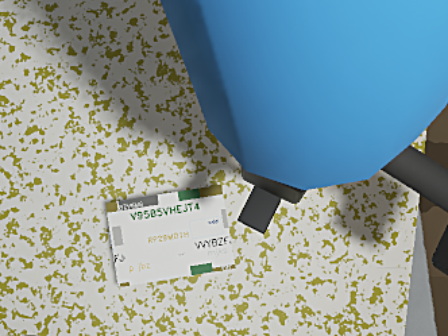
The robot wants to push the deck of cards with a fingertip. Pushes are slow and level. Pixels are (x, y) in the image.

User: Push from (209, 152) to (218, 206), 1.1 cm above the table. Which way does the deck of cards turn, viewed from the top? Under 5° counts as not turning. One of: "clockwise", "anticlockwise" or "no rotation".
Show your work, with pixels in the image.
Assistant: In the image, it goes mostly down.
The center of mass is at (169, 234).
The push's line passes right of the center of mass.
Pushing down, right of the center of mass, turns it clockwise.
Answer: clockwise
